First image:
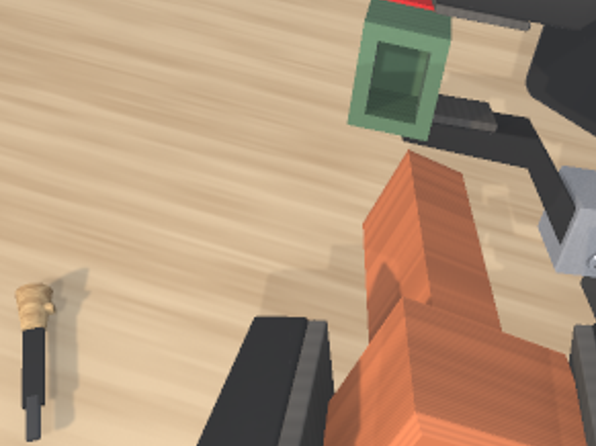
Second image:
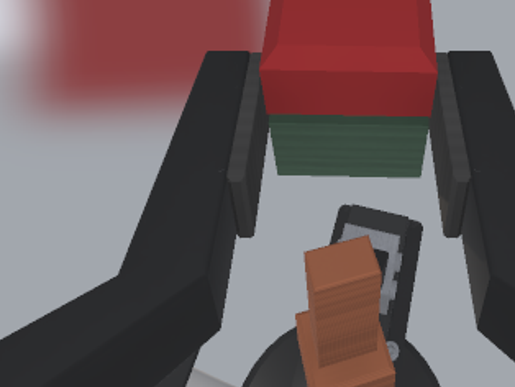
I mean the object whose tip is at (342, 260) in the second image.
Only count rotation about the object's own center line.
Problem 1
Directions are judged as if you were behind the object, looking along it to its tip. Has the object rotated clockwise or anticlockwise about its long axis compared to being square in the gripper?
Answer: clockwise
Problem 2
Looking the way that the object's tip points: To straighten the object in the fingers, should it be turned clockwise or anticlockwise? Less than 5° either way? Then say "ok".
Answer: anticlockwise
